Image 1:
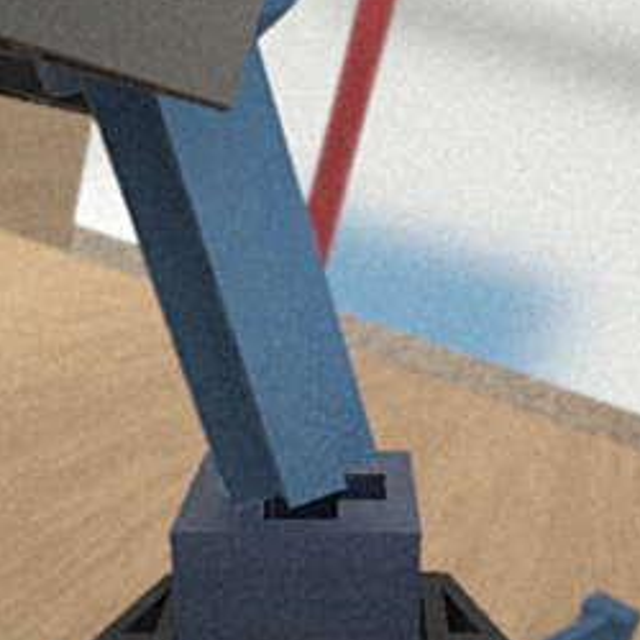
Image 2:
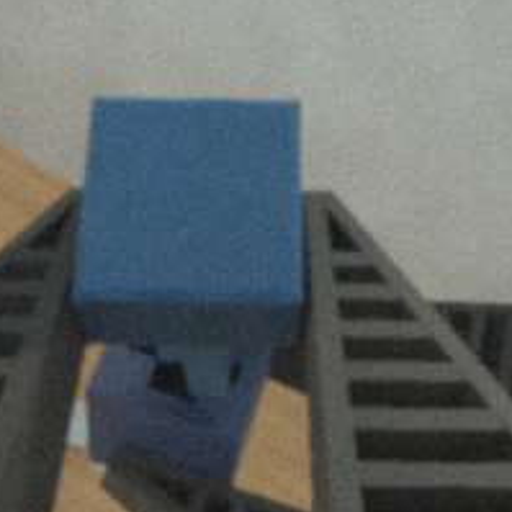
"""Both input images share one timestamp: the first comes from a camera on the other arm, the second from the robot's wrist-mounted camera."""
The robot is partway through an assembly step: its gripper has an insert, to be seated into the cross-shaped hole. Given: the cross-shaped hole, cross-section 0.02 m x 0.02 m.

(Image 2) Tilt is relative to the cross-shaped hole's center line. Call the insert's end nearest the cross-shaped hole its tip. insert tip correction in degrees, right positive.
-4

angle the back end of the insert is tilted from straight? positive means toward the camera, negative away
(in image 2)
+15°

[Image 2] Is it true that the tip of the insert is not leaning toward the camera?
Yes

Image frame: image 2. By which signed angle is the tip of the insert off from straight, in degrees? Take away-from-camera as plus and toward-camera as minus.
+15°

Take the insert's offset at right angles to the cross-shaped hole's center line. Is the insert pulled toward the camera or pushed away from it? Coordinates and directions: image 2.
pulled

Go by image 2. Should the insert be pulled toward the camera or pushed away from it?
pushed

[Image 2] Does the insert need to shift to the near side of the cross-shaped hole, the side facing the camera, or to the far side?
far

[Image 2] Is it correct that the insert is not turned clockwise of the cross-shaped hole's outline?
Yes

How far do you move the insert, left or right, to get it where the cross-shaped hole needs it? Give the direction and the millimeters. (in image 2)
3.9 mm left

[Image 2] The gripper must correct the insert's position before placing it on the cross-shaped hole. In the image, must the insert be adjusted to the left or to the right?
To the left

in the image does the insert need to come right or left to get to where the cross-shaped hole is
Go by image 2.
left
